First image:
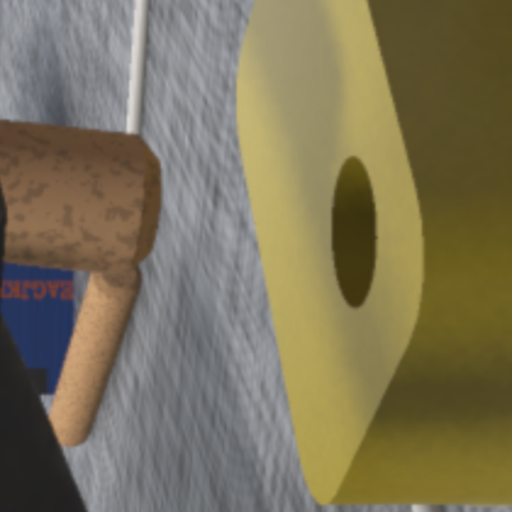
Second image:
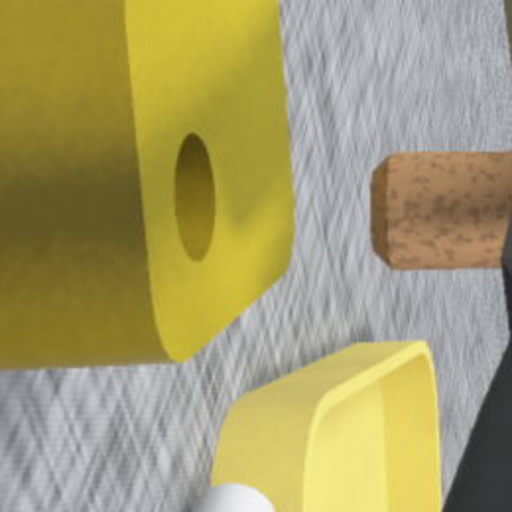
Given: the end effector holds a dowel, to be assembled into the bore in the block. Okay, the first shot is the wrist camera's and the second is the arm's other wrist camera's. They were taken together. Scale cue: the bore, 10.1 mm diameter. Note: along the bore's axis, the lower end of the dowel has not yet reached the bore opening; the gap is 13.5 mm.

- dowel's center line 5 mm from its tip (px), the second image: (438, 210)
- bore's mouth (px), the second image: (195, 197)
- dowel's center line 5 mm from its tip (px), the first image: (76, 198)
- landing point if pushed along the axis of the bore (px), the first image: (357, 207)

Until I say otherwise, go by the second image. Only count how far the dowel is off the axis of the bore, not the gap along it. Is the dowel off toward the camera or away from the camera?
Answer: away from the camera

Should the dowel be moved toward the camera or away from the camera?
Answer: toward the camera
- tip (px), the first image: (152, 207)
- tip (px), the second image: (373, 211)
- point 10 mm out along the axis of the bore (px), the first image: (202, 231)

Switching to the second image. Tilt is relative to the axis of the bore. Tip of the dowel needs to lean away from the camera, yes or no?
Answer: Yes

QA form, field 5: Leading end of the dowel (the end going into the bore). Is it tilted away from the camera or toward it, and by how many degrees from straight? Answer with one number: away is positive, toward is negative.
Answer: -6°

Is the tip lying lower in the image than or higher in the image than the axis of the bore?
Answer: lower

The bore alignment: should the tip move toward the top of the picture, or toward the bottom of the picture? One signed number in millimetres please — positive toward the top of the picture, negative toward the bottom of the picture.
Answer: +2
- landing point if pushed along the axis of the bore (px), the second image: (200, 218)
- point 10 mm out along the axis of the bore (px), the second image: (325, 192)
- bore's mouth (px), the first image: (353, 232)
